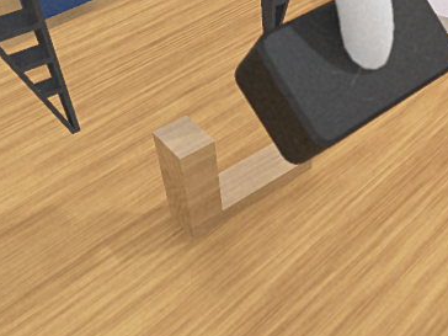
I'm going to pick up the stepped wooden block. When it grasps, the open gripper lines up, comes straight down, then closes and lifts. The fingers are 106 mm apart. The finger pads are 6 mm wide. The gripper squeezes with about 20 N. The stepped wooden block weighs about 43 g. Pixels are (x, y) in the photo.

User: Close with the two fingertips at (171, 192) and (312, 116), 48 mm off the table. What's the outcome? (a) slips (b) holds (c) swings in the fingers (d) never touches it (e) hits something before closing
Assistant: b
